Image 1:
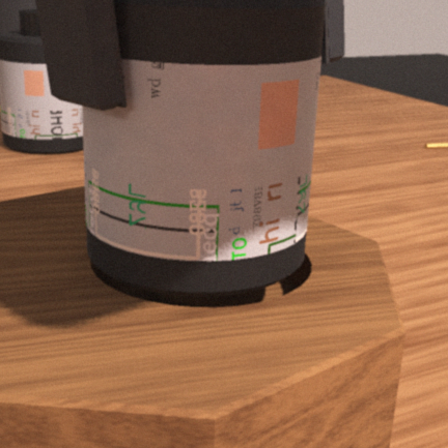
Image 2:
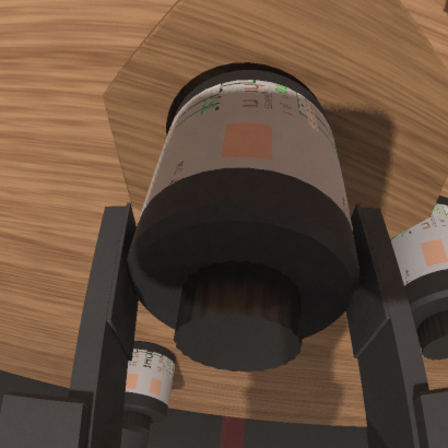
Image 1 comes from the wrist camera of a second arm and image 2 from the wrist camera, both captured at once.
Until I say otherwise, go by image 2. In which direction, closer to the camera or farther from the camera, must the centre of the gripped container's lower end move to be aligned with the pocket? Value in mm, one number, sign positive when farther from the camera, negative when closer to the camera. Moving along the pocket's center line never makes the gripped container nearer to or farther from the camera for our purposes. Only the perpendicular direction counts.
0.1
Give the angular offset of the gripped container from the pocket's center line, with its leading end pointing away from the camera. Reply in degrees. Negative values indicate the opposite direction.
0.0
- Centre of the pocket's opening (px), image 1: (201, 259)
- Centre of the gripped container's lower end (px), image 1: (196, 254)
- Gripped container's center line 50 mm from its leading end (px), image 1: (201, 41)
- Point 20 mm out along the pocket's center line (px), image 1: (203, 180)
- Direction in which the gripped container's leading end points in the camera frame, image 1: [-0.03, 0.93, 0.37]
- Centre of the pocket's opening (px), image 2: (246, 137)
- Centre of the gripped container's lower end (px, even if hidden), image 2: (251, 140)
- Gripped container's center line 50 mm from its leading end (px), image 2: (243, 259)
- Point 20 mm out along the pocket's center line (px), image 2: (243, 174)
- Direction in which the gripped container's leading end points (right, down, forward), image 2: [0.10, -0.77, 0.64]
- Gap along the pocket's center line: 1.6 mm
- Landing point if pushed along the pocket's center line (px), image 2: (251, 137)
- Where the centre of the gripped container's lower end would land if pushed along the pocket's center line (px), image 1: (196, 260)
